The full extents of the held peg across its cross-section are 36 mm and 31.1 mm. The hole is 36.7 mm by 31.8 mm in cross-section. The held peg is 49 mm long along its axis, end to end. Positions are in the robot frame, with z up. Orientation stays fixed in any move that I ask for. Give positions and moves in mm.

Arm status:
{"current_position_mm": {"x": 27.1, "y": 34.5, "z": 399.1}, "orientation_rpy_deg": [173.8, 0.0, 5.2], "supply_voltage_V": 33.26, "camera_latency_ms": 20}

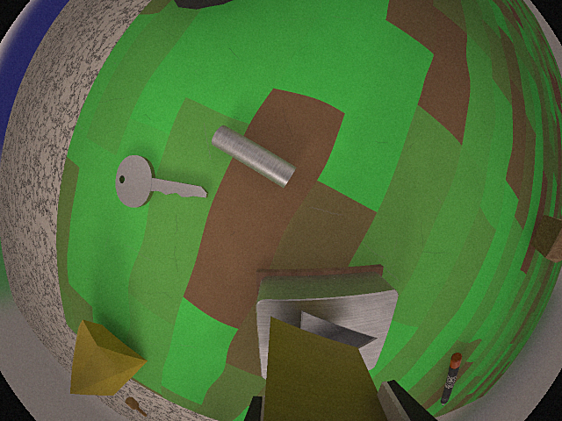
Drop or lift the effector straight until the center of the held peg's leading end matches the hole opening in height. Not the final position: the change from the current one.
{"x": 0.0, "y": 0.0, "z": -6.8}
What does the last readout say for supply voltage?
33.26 V
